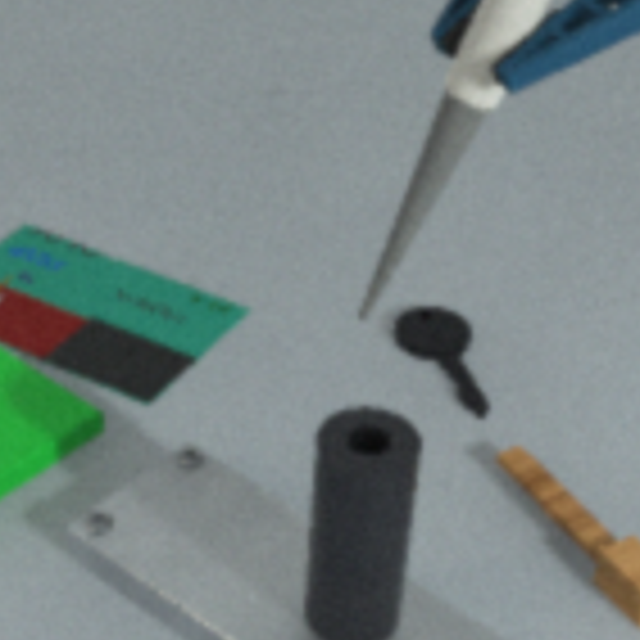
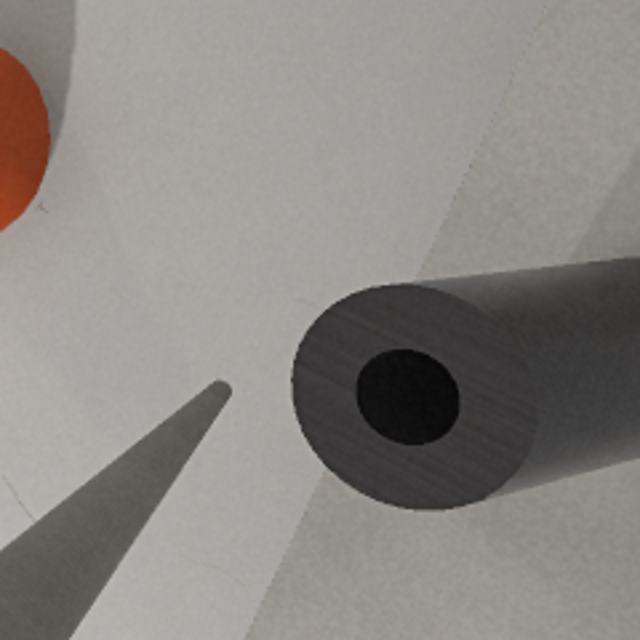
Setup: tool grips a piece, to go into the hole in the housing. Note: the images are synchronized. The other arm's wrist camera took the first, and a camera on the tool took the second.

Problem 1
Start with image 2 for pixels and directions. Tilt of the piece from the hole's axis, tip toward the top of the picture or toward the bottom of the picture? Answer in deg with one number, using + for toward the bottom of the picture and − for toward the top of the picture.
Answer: -19

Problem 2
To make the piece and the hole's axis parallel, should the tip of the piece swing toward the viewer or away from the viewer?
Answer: Toward

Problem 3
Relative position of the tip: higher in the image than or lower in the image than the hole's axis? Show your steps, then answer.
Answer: Tip at [221, 389], hole at [406, 397]
Gap along the axis ≈ 31.1 mm
Pushed straight in, it lands at [404, 359]
Its miss has a component of 37.6 px toward the top of the picture
Scale that way ≈ 10.52 px/mm
Offset = 37.6 / 10.52 = 3.6 mm
Final answer: Higher
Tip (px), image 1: [361, 318]
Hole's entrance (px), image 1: [368, 440]
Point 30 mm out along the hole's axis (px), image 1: [379, 326]
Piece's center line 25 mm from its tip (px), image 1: [412, 213]
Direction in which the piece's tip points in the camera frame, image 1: [-0.38, 0.81, 0.45]
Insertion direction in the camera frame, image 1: [-0.06, 0.81, 0.58]
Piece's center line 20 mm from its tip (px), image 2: [129, 488]
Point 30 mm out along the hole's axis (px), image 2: [230, 430]
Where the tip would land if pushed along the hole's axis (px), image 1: [351, 437]

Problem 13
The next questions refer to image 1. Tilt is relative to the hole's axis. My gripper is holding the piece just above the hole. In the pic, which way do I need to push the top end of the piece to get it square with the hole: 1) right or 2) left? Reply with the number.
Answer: 2

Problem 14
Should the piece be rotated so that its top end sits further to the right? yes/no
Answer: no

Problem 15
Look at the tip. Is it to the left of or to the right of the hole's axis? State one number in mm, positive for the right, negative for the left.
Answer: -3.6

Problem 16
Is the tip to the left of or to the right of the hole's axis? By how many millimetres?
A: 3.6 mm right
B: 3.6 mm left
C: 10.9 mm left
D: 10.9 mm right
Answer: B
